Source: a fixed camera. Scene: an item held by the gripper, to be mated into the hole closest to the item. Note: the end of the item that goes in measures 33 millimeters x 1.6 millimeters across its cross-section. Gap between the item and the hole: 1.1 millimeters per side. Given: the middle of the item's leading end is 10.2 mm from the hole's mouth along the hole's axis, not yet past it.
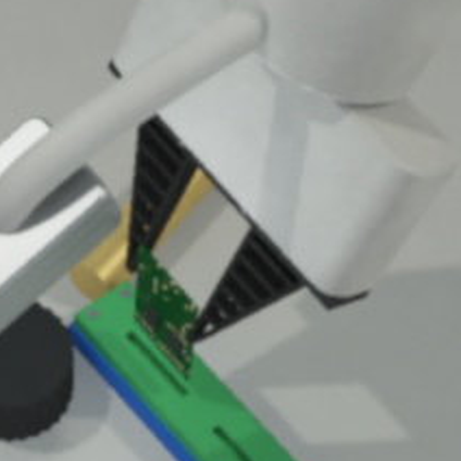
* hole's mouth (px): (156, 363)
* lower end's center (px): (161, 349)
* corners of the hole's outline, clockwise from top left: (124, 335), (132, 330), (189, 392), (181, 398)
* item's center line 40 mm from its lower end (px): (167, 290)
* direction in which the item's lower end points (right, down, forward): [-0.04, 0.45, 0.89]
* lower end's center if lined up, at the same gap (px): (158, 349)
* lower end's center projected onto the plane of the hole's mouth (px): (159, 363)
